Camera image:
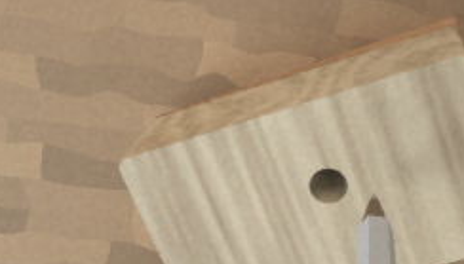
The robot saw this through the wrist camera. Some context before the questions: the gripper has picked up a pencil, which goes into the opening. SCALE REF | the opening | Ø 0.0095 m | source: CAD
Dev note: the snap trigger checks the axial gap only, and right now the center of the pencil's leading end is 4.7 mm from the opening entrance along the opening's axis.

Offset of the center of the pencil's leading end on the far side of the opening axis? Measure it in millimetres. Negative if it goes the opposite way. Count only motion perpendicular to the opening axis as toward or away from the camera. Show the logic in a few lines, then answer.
Leading end at (373,193), opening at (328,186)
Gap along the axis ≈ 4.7 mm
Pushed straight in, it lands at (373,185)
Its miss has a component of 1.9 px towards the camera
Scale that way ≈ 3.7 px/mm
Offset = 1.9 / 3.7 = 0.5 mm
=> -0.5
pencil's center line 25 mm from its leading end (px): (375,244)
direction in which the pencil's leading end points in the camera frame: [-0.01, -0.35, 0.93]
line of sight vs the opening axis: 25°
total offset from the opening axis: 11.1 mm
